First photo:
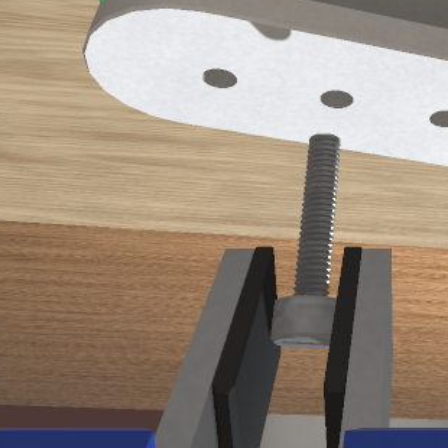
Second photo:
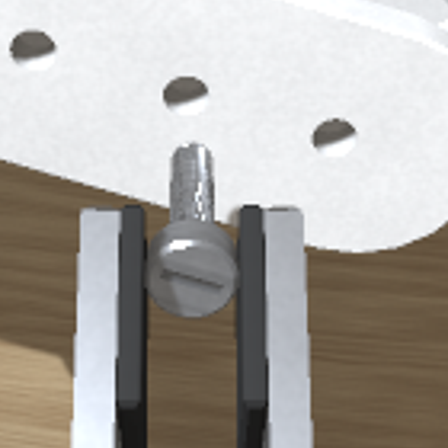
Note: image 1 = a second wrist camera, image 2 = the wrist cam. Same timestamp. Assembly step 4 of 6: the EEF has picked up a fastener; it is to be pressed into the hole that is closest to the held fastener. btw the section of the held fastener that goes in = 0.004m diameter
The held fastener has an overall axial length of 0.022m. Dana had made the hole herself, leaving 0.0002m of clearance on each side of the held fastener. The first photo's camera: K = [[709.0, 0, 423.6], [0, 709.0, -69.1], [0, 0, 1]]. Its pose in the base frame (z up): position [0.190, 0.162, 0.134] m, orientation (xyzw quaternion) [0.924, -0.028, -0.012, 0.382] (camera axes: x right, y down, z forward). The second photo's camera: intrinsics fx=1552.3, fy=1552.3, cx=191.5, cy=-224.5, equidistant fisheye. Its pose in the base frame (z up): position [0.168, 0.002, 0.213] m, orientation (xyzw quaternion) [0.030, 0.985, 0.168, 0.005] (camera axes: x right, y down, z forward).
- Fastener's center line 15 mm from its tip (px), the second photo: (192,239)
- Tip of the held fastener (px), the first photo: (325,139)

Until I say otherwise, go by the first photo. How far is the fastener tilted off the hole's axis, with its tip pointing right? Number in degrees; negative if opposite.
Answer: -1
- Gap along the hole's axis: 7 mm
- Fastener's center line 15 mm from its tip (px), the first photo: (313,269)
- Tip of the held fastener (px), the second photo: (192,160)

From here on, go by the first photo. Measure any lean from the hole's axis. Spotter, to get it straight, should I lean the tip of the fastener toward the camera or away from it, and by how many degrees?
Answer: Away from the camera, 6°

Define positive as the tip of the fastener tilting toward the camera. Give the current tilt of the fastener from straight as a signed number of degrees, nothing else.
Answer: 6
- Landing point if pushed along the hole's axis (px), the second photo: (192,119)
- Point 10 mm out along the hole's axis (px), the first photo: (329,170)
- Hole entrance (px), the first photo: (336,99)

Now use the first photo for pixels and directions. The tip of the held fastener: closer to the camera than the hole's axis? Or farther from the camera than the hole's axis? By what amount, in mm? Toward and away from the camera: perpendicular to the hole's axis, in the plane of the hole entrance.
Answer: 3 mm closer

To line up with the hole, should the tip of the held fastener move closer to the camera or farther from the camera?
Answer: Farther
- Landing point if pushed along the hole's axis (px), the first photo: (330,88)
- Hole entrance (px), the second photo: (186,95)
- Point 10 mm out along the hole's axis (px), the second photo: (185,152)
